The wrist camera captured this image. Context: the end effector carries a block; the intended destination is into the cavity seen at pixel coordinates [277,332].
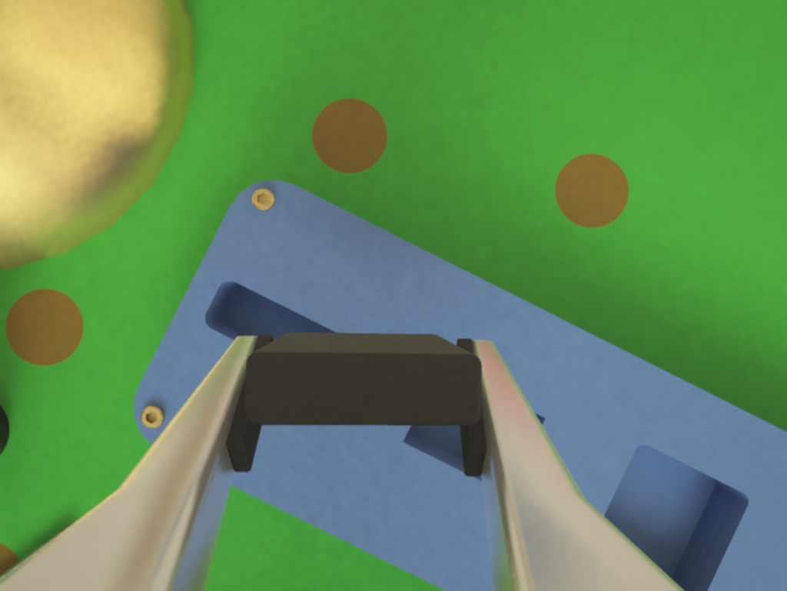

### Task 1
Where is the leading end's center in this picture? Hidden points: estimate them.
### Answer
(362, 357)
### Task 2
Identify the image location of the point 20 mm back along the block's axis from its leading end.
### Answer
(364, 374)
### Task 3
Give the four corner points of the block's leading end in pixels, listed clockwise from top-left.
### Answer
(286, 334), (438, 336), (438, 379), (285, 378)
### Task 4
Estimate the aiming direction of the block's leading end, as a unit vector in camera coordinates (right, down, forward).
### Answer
[-0.07, 0.00, 1.00]
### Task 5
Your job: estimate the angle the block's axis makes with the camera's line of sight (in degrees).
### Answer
6.7°
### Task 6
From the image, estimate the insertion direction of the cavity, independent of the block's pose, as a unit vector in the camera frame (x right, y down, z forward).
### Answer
[-0.03, 0.02, 1.00]
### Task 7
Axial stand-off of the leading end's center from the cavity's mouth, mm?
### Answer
Can't tell exactly from nearly end-on: probably 12 to 25 mm. A look from the side would settle it.
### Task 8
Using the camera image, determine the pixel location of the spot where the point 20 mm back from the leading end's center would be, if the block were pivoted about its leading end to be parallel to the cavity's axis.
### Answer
(357, 371)
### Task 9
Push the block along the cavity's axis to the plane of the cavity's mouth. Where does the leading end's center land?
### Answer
(365, 348)
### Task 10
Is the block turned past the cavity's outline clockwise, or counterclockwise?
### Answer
counterclockwise
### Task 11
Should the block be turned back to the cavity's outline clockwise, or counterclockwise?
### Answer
clockwise
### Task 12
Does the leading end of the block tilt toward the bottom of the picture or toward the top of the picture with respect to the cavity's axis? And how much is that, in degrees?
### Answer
up, 1.0°
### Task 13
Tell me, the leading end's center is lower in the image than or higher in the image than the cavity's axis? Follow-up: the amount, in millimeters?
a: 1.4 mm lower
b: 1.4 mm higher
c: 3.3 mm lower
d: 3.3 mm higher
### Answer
c
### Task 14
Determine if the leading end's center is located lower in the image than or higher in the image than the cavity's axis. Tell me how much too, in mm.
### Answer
lower, 3.3 mm
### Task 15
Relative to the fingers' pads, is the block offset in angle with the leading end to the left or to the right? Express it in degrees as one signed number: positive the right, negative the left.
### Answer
-4.1
